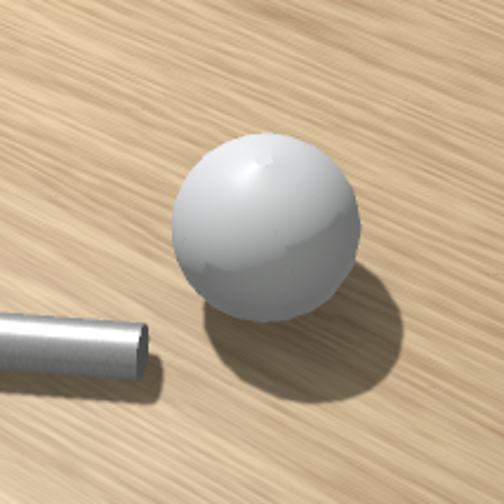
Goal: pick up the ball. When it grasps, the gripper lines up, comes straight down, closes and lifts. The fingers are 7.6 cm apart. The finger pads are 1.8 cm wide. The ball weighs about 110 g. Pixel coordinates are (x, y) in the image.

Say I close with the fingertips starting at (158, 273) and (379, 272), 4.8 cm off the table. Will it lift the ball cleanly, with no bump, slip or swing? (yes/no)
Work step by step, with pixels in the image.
Way in: clear.
The fingers overlap it by 1.1 cm from their tips.
They meet a corner or a slope.
That's too steep for friction to hold.
Answer: no
